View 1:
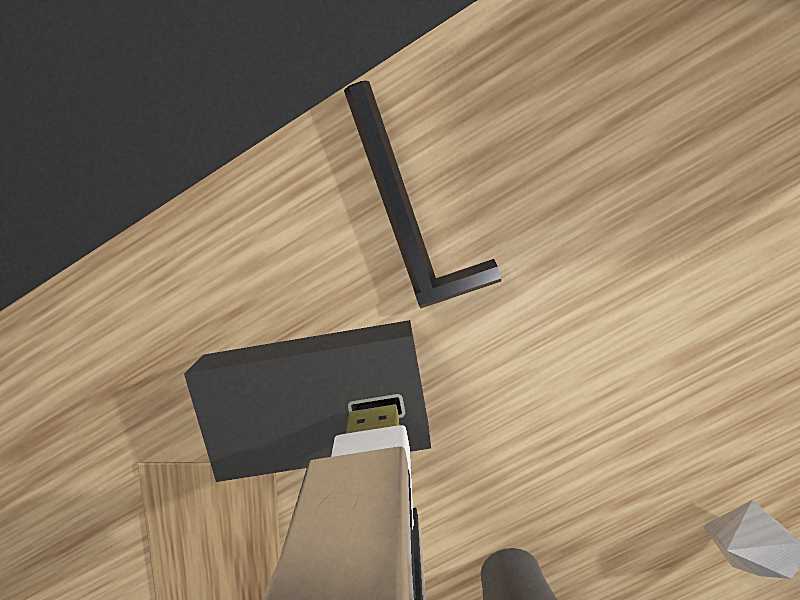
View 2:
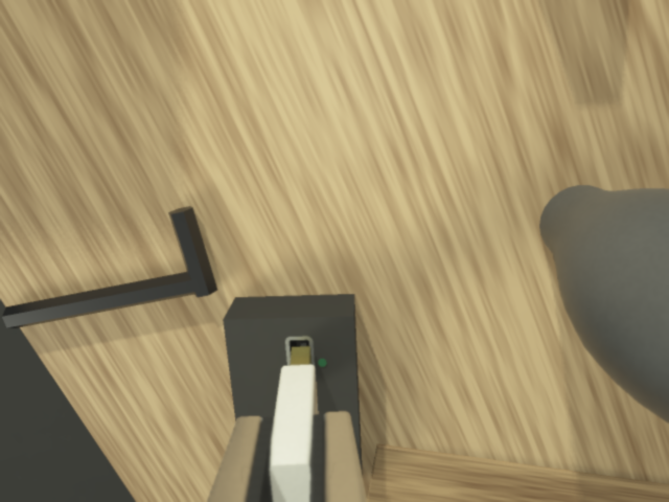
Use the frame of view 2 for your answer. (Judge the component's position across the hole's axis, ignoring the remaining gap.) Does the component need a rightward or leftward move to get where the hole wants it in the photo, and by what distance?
Leftward, 0.8 mm
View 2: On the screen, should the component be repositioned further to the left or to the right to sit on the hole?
It should be repositioned further to the left.
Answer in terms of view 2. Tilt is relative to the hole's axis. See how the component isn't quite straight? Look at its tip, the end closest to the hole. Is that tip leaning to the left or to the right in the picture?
Left
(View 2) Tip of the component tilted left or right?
Left
